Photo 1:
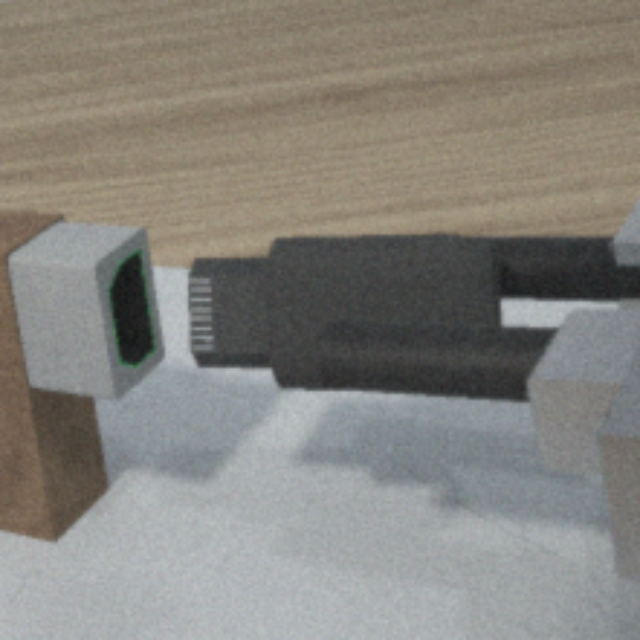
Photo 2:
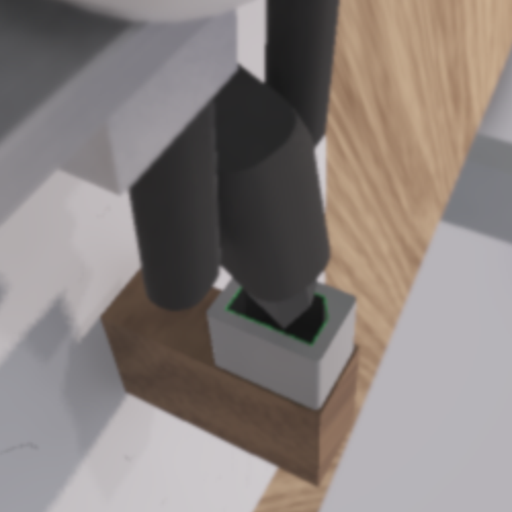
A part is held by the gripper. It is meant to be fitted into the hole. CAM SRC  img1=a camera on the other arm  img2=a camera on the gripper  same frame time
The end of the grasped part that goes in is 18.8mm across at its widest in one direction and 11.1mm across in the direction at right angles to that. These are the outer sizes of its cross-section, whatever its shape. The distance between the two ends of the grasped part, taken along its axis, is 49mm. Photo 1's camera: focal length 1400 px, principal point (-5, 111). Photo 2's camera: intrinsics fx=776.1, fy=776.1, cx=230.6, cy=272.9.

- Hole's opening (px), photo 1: (131, 312)
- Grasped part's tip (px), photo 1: (197, 312)
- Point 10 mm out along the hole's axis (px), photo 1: (181, 318)
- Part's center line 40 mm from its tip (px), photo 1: (437, 312)
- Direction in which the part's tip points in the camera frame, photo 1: [-0.92, 0.06, 0.40]
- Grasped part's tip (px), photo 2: (273, 278)
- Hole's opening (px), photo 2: (281, 305)
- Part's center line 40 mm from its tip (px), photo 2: (235, 152)
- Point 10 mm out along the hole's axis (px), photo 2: (280, 274)
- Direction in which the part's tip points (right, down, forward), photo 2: [0.19, 0.47, 0.86]
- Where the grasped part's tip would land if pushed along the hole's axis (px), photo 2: (275, 315)
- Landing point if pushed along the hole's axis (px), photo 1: (139, 306)
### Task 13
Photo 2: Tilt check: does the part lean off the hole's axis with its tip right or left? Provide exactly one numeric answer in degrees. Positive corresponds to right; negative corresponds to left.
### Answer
7
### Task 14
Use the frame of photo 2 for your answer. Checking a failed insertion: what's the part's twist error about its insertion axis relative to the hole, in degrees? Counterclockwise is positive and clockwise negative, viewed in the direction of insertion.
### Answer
-22°
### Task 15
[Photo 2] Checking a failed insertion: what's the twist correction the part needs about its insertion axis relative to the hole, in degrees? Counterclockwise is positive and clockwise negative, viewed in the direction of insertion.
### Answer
22°
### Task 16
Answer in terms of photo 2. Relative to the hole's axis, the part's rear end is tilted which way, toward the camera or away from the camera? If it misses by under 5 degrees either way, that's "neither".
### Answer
Toward
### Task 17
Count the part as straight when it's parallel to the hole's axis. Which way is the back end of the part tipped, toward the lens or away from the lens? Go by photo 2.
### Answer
Toward the lens
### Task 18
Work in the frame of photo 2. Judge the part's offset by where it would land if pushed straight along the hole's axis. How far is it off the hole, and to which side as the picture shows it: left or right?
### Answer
1.4 mm to the left
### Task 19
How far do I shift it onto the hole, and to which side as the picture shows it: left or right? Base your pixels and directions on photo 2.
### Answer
1.4 mm to the right
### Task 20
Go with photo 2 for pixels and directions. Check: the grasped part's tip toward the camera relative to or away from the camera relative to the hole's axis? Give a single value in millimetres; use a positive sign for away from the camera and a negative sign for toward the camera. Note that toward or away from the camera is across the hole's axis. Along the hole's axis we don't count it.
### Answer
-2.5
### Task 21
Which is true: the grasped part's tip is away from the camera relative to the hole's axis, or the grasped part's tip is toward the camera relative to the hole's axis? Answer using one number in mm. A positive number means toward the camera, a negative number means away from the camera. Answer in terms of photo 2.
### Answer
2.5
